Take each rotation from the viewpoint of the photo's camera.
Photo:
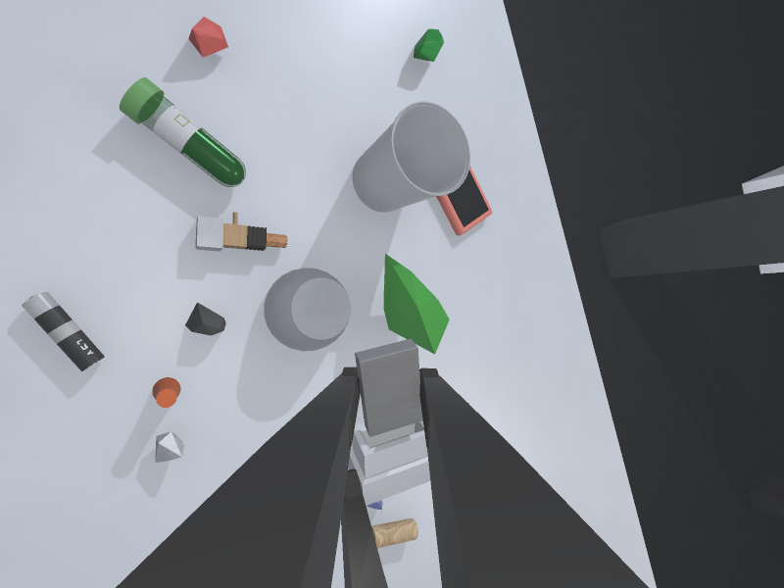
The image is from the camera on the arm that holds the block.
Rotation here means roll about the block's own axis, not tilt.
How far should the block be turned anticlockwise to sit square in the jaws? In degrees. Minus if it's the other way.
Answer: -20
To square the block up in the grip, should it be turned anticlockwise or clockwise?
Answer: Clockwise
